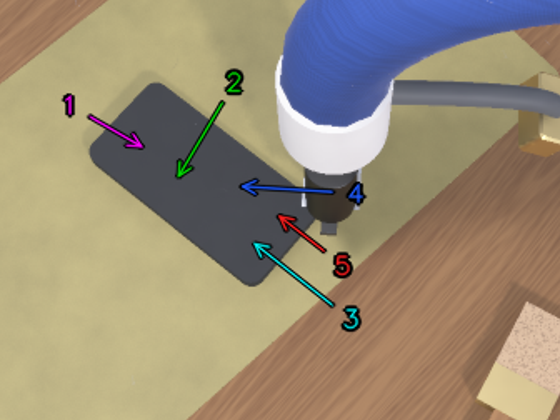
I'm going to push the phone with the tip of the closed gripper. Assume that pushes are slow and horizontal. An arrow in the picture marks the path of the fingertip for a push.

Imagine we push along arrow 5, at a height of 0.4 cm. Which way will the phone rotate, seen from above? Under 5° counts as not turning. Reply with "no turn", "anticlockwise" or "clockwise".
no turn
